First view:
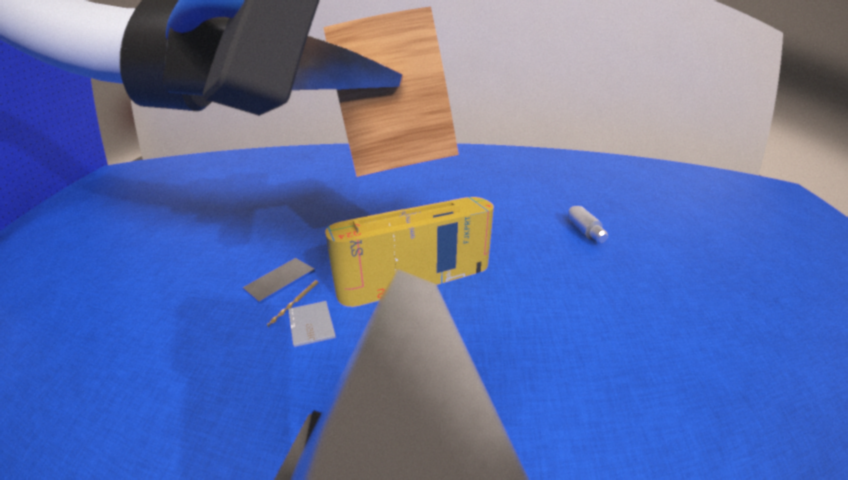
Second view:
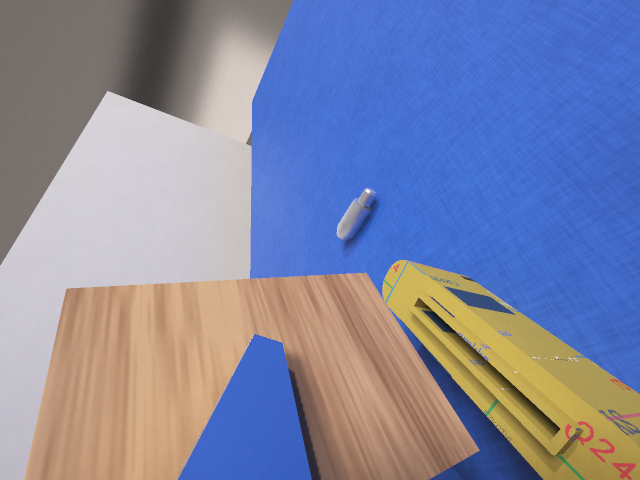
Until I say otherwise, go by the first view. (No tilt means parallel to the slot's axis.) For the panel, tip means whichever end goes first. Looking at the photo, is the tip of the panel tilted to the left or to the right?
To the right.
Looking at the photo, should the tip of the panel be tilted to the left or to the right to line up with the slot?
To the left.
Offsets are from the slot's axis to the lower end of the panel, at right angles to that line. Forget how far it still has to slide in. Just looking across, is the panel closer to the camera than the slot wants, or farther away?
closer
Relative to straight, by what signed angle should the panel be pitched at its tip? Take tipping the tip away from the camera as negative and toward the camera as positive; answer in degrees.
-7°
